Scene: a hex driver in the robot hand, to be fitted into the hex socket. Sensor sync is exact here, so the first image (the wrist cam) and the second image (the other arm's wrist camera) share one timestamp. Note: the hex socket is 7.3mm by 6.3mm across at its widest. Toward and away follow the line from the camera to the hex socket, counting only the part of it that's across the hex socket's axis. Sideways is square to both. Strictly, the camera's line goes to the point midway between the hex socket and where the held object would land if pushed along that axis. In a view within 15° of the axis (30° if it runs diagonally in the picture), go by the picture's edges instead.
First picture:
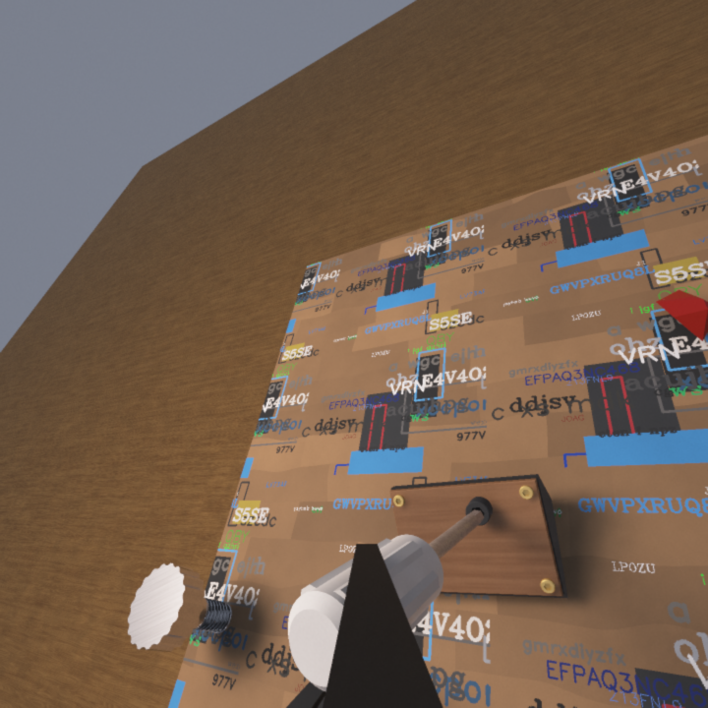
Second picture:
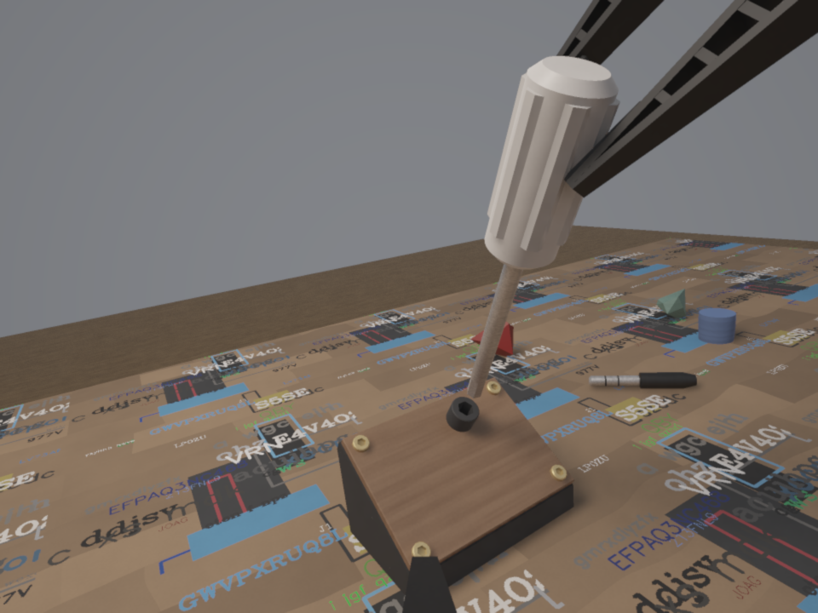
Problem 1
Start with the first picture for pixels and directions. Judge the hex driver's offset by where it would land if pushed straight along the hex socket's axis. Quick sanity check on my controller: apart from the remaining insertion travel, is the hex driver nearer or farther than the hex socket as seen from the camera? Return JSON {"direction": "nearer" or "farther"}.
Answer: {"direction": "nearer"}
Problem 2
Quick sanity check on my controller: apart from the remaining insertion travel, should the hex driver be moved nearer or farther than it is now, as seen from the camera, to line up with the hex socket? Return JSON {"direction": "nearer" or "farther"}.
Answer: {"direction": "farther"}
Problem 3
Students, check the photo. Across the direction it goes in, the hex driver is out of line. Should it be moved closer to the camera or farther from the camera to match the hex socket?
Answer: Farther
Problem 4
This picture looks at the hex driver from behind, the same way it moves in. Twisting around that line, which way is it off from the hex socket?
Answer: Clockwise.
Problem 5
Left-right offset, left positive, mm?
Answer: -1 mm
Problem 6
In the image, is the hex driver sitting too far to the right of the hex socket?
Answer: Yes
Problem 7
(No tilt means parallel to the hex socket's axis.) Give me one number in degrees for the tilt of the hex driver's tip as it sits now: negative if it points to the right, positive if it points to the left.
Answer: -7°
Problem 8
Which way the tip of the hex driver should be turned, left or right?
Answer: It should be turned to the left.
